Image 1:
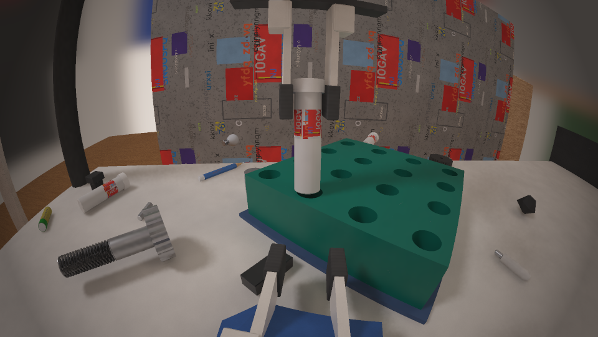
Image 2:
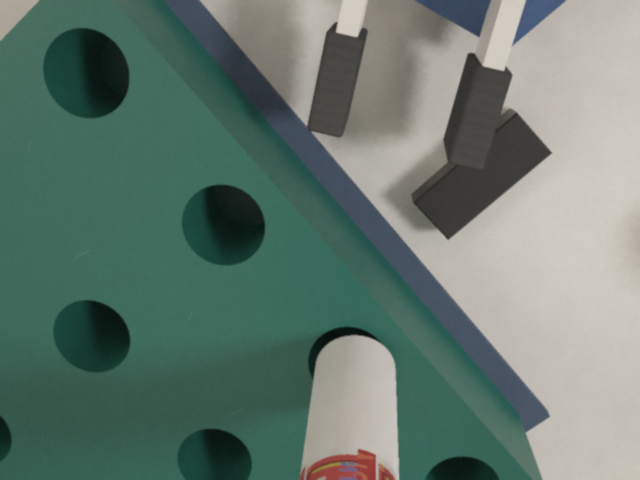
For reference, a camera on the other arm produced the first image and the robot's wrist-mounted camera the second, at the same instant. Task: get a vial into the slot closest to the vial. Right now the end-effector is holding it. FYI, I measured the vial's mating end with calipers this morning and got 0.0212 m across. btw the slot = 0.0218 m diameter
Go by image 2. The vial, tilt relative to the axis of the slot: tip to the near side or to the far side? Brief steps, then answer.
If it were straight, the vial would be seen about 27° from end-on
It's seen about 35° from end-on
Its rear end leans 35 - 27 = 8° to the far side, so its tip points to the near side
=> near side
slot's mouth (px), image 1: (309, 191)
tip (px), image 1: (307, 190)
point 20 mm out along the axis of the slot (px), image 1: (310, 169)
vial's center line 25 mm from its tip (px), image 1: (307, 160)
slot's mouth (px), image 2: (348, 363)
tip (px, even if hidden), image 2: (355, 367)
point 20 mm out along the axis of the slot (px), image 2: (344, 401)
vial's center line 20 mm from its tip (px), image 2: (352, 415)
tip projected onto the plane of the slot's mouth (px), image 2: (355, 364)
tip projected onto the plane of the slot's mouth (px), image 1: (307, 191)
